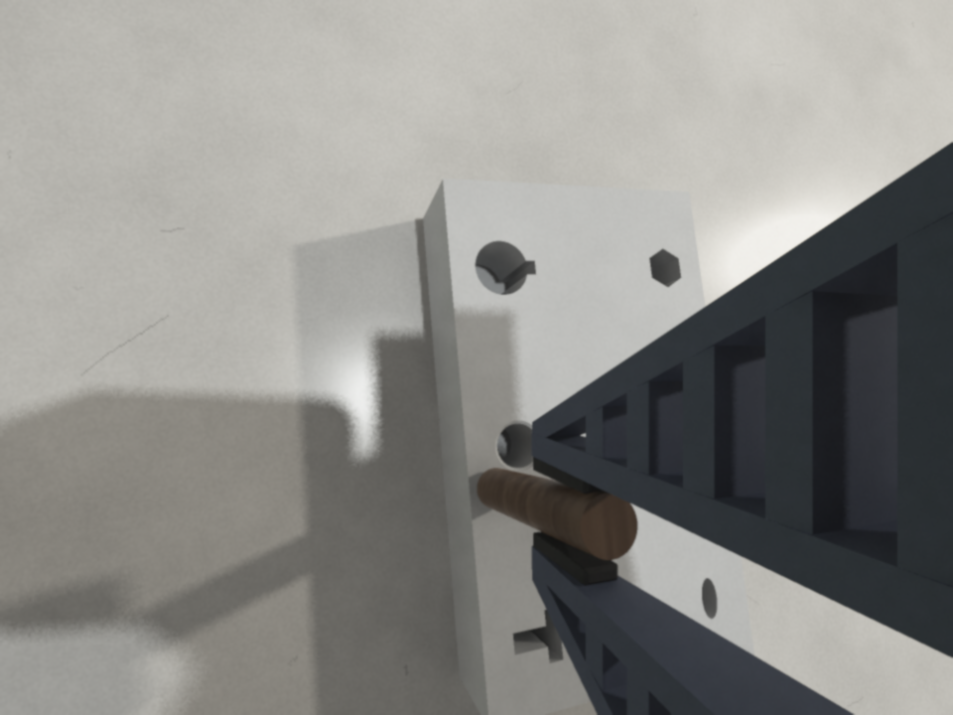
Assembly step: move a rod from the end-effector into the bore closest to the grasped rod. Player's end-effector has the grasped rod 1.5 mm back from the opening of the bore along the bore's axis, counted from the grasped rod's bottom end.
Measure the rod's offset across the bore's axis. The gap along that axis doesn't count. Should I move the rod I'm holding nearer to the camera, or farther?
I should move it farther.
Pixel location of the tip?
(495, 488)
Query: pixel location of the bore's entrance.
(519, 445)
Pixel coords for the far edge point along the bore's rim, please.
(539, 449)
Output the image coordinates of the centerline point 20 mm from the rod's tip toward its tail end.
(540, 503)
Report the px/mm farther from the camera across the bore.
4.9
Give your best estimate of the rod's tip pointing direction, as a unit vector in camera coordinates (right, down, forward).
[-0.30, 0.13, 0.95]
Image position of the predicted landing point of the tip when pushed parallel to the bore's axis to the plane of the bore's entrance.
(493, 487)
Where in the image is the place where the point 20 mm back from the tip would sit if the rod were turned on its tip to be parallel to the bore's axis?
(539, 502)
